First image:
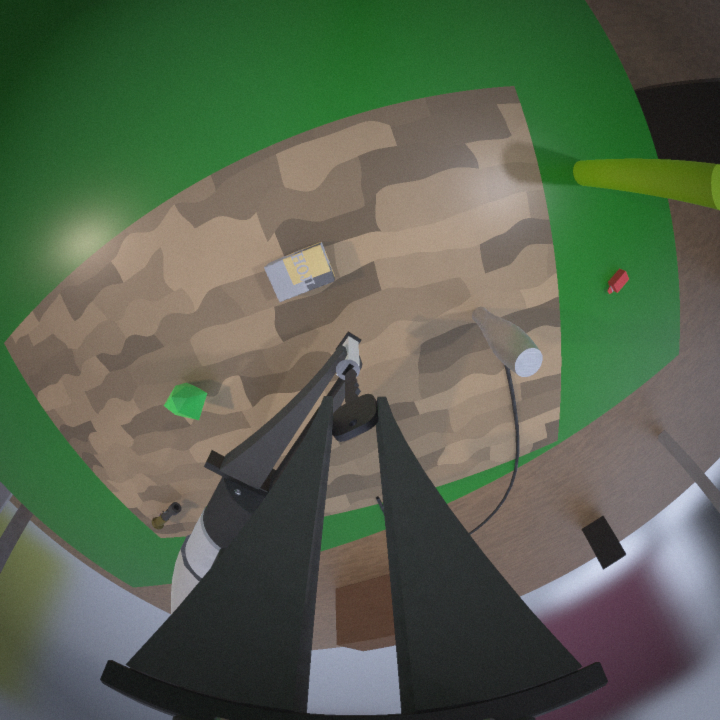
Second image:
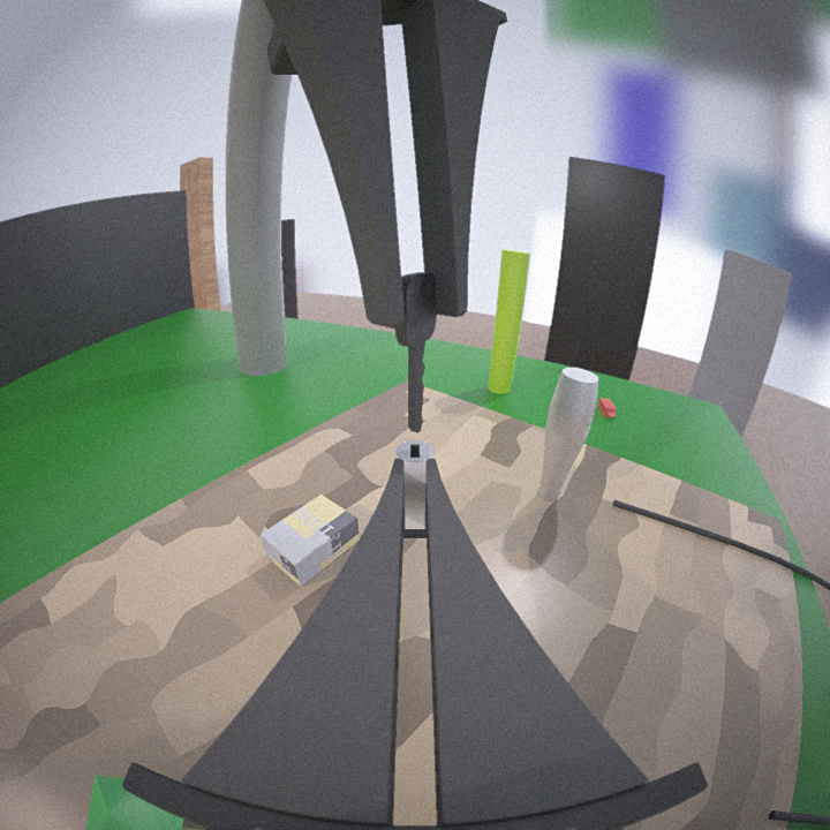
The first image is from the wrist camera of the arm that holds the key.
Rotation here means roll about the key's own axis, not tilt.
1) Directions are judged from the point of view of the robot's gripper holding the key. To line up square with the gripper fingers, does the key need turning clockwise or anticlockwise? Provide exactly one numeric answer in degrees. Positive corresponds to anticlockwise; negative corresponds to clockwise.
-30
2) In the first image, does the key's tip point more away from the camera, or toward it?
away
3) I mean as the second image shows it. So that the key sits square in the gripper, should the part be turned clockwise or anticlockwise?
clockwise
